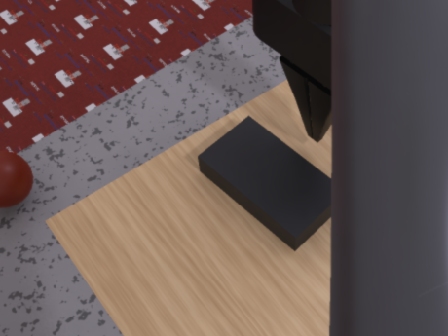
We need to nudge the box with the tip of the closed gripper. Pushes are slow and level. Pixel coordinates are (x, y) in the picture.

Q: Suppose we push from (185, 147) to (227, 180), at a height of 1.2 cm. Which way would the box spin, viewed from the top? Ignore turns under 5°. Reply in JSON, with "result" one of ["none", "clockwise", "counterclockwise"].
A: {"result": "counterclockwise"}
